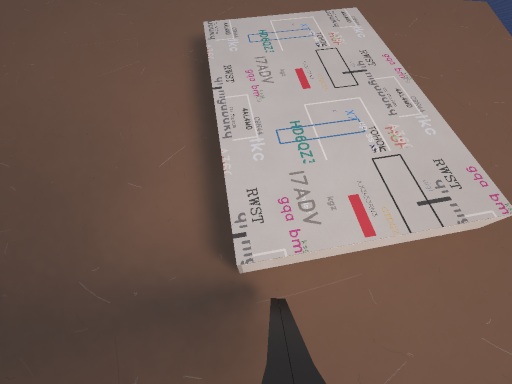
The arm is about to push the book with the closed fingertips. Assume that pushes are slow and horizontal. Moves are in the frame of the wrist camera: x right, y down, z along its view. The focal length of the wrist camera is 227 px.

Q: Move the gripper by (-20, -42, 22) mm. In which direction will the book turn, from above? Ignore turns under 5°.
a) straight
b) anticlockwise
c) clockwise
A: c

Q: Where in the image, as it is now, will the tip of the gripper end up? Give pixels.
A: (238, 211)

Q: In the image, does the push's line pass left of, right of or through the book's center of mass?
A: Left of it

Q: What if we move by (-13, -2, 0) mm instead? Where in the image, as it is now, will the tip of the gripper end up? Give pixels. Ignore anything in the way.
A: (250, 300)

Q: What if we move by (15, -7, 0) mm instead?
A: (310, 289)
